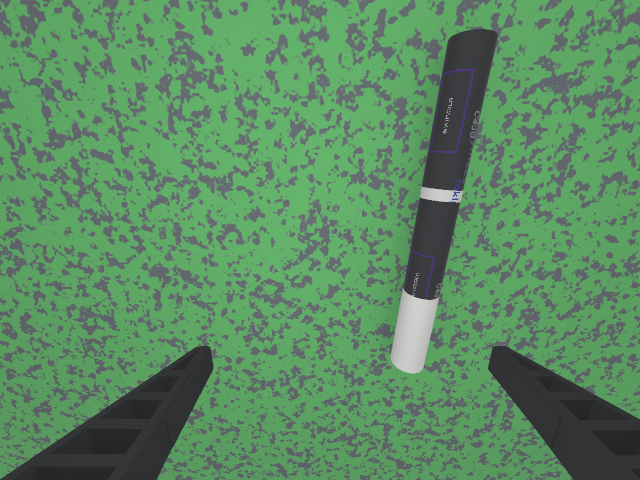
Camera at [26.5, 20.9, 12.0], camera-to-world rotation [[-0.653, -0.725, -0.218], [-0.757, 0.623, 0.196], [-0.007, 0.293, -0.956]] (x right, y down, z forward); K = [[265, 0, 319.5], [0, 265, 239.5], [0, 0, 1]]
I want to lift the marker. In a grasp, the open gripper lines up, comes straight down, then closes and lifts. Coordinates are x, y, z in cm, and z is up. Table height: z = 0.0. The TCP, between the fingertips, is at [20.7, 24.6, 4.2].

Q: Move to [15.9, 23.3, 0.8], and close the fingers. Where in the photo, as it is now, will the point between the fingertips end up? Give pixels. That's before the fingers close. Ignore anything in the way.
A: [422, 357]

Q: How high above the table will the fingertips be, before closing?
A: 0.8 cm

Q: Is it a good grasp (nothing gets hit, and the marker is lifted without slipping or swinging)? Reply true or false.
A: true

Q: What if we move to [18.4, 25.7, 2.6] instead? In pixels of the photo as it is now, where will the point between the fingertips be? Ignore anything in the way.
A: [359, 379]

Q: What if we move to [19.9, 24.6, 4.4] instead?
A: [365, 375]

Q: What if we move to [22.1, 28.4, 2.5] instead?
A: [257, 357]

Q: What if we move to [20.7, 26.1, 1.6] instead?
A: [318, 336]

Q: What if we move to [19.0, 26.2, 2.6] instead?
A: [341, 375]

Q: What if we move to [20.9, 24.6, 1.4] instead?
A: [341, 311]

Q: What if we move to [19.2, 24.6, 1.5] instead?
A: [365, 337]
